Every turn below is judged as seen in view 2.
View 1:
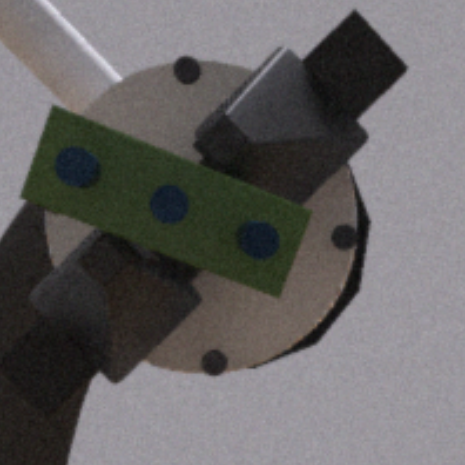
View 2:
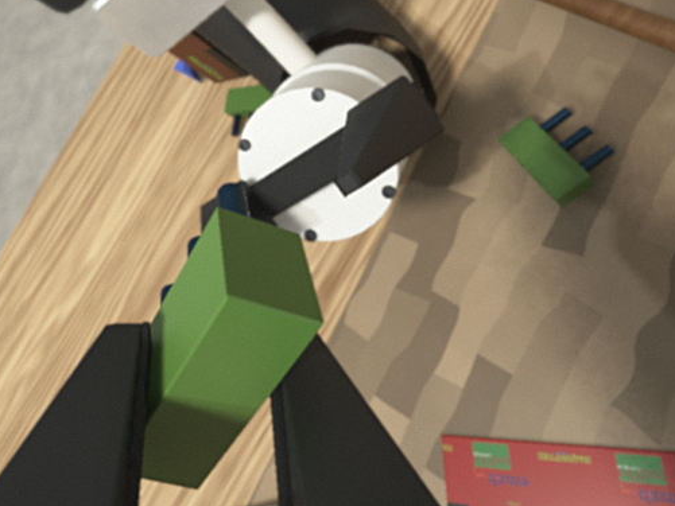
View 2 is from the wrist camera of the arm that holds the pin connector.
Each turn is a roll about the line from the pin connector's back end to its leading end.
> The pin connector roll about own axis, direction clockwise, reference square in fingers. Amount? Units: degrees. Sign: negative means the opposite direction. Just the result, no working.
+25
